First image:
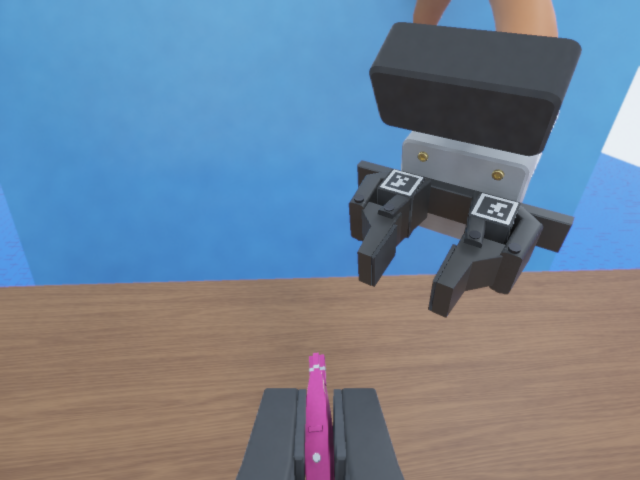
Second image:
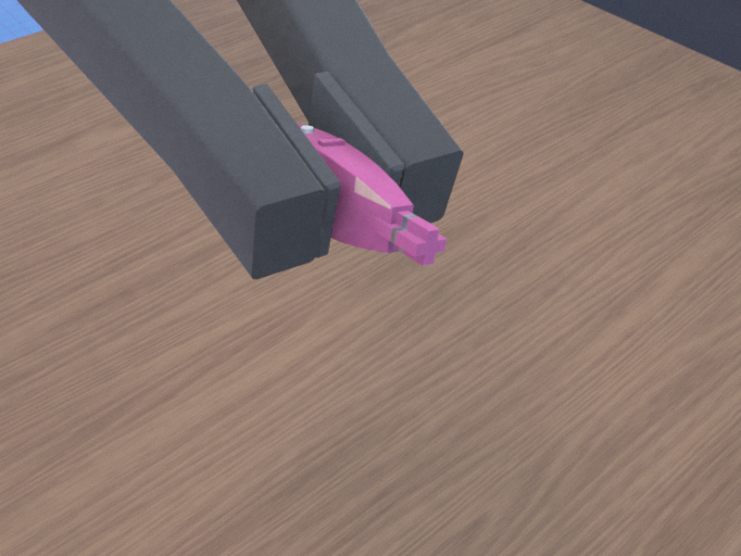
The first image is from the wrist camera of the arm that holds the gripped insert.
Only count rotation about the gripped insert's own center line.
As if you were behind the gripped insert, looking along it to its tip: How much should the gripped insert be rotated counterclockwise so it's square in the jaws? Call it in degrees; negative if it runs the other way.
-10
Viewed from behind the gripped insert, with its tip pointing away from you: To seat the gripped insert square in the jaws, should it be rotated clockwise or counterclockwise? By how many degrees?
Clockwise, 10°
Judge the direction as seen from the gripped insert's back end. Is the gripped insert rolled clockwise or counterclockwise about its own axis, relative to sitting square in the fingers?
Counterclockwise
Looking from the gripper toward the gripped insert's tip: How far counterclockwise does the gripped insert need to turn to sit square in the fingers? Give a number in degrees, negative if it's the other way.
-10
